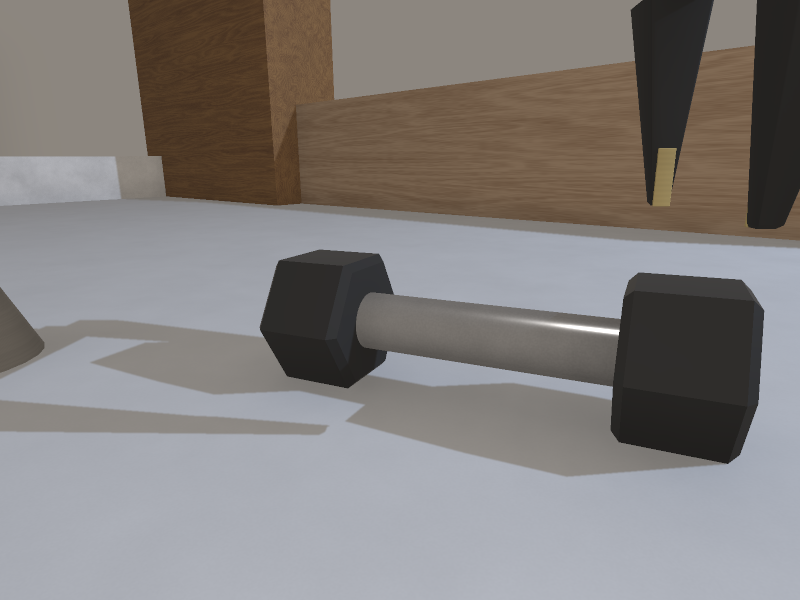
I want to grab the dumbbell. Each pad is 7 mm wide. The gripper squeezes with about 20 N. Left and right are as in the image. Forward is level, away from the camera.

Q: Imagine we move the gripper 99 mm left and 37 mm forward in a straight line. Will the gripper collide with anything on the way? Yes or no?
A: No
